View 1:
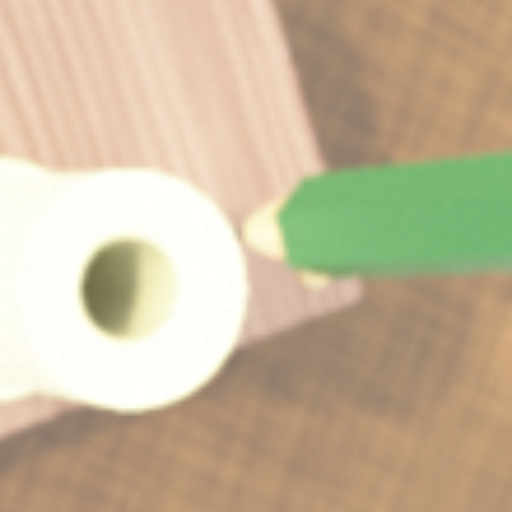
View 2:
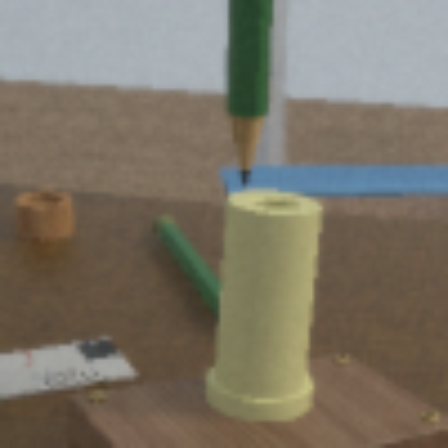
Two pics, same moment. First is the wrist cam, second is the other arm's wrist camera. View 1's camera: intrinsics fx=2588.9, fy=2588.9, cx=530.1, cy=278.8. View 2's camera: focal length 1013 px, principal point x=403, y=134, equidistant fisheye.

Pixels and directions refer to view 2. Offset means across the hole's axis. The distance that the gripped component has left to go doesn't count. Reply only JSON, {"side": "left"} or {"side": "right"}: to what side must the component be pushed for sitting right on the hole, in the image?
{"side": "right"}

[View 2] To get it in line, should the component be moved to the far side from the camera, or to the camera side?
To the far side from the camera, 7 mm.

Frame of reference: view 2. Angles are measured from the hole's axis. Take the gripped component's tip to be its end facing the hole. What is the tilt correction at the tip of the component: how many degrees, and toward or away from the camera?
3° toward the camera

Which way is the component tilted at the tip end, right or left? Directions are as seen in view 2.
Right

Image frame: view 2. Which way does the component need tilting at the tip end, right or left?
Left
